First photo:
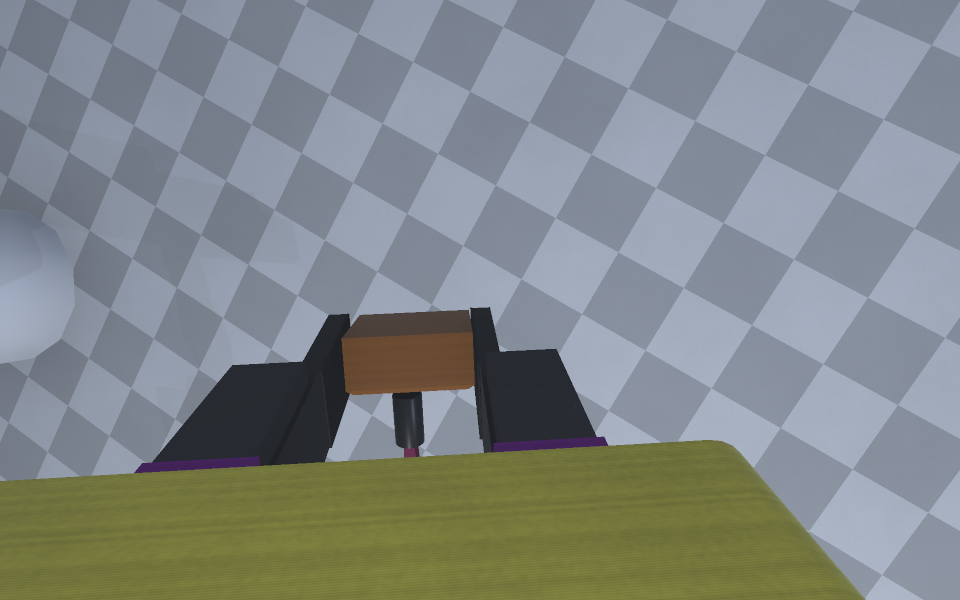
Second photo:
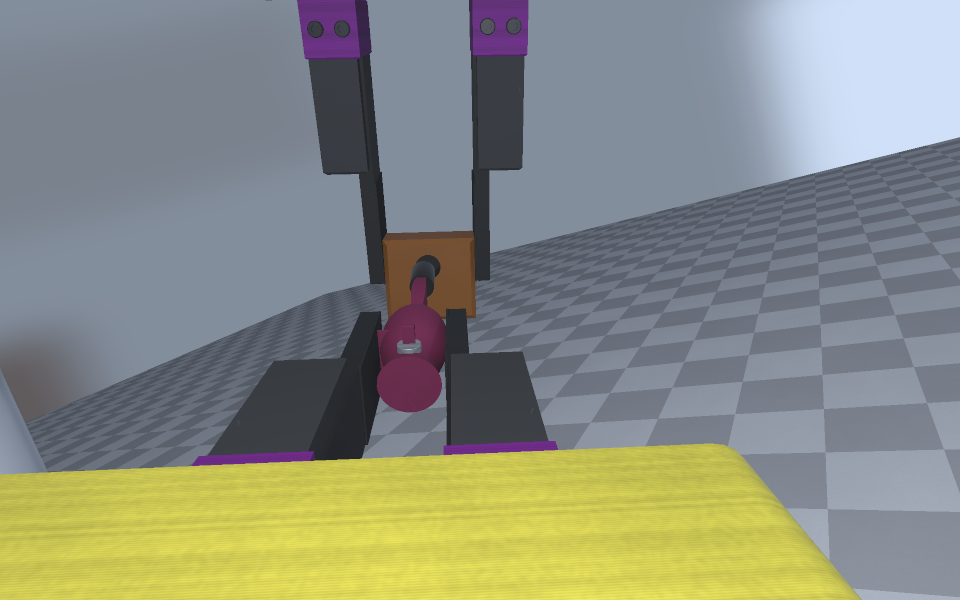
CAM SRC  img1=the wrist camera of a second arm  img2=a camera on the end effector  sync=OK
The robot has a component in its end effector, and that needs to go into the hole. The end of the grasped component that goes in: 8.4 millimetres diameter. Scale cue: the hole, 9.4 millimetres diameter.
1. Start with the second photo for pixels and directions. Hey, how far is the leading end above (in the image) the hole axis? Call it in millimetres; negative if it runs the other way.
-1
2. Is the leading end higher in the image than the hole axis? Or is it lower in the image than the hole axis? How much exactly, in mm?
Lower, 1 mm
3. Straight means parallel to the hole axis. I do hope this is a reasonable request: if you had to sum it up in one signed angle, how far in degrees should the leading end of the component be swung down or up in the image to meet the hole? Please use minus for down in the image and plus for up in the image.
-6°
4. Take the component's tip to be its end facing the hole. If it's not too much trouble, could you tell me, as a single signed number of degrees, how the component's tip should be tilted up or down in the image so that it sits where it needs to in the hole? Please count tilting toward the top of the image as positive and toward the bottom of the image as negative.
-6°
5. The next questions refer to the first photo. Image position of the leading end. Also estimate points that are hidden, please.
(406, 393)
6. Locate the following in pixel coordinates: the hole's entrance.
(411, 382)
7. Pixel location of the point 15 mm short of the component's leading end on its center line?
(410, 440)
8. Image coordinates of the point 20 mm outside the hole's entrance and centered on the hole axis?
(415, 449)
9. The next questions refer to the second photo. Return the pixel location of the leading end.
(423, 271)
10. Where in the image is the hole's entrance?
(428, 267)
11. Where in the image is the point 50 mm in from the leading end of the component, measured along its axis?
(416, 332)
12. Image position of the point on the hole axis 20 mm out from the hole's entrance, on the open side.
(425, 281)
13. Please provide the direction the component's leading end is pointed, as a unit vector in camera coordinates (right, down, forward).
[-0.04, -0.40, 0.92]
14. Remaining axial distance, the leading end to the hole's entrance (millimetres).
3 mm
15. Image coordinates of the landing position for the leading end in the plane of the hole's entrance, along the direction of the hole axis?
(424, 269)
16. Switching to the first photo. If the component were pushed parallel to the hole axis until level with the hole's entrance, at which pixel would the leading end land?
(406, 381)
